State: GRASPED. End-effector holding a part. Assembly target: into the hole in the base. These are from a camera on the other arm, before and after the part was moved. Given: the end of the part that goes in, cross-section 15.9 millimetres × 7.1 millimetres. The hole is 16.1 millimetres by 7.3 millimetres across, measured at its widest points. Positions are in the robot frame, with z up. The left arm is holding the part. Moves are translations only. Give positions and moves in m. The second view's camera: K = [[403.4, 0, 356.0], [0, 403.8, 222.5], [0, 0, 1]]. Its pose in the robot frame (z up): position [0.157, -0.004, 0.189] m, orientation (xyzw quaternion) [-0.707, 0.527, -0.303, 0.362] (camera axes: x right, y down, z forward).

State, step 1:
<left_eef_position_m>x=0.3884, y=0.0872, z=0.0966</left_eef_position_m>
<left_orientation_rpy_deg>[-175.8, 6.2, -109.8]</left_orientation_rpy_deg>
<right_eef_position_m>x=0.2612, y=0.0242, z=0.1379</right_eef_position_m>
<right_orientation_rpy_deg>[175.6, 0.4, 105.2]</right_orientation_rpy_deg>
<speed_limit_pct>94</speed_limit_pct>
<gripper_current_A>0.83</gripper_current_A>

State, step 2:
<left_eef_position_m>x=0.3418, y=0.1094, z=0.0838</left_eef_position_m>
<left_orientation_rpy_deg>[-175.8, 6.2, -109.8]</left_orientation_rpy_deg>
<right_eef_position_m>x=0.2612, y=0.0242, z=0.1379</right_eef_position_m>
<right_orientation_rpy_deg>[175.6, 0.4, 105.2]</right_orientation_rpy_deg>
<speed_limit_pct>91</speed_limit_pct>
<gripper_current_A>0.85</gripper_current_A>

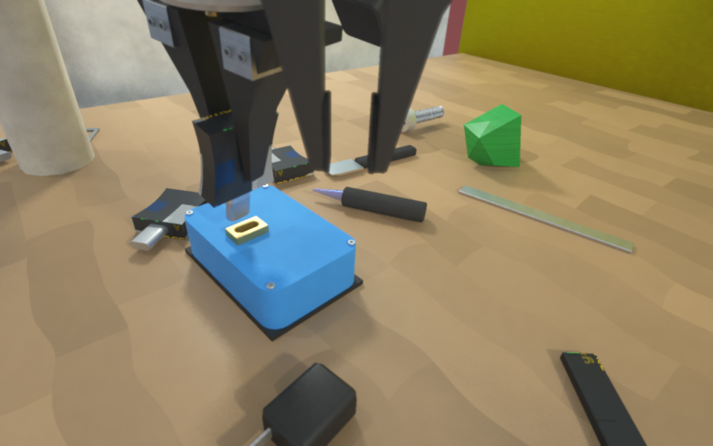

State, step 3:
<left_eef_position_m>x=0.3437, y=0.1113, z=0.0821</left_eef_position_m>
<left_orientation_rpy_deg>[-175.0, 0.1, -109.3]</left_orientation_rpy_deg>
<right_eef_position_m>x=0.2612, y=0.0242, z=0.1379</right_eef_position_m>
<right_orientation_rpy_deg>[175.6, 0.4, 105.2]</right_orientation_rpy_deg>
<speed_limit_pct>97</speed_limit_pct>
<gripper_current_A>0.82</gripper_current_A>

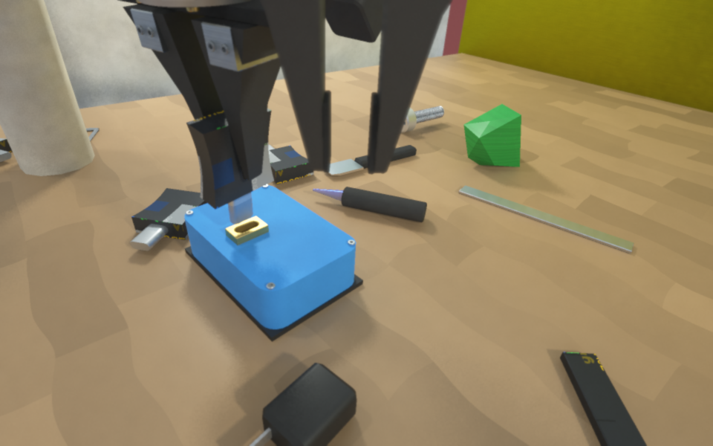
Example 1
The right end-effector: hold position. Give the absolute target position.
x=0.2612, y=0.0242, z=0.1379
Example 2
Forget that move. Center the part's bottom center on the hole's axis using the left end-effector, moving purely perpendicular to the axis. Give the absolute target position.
x=0.3452, y=0.1094, z=0.0821
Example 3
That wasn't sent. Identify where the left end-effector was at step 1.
x=0.3884, y=0.0872, z=0.0966
